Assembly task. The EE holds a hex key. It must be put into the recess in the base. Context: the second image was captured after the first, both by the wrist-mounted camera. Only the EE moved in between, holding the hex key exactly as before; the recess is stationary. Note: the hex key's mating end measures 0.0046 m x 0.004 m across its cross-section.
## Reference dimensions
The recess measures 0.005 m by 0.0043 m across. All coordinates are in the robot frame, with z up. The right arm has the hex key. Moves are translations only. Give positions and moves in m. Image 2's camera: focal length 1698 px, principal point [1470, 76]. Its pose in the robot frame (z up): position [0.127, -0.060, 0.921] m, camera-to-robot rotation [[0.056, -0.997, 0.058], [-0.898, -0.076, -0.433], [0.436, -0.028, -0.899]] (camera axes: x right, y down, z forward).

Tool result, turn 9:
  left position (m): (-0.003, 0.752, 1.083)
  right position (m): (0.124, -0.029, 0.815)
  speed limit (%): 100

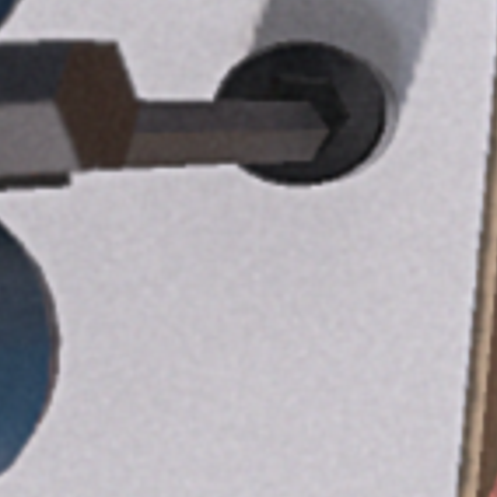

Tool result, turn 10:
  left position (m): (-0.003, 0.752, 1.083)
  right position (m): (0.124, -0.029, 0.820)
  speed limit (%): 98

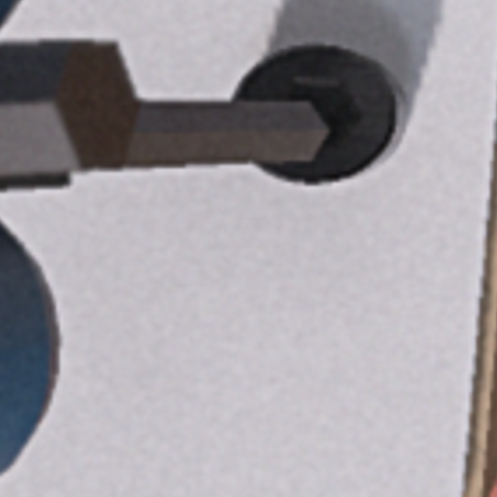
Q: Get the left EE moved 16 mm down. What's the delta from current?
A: (0.000, 0.000, -0.016)
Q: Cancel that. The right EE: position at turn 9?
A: (0.124, -0.029, 0.815)
